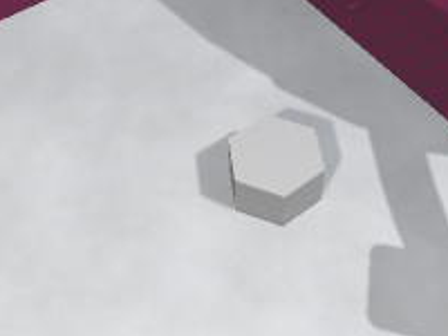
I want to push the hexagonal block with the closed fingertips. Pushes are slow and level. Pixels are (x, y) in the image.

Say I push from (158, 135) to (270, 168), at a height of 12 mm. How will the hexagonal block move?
It slides along with almost no turn.
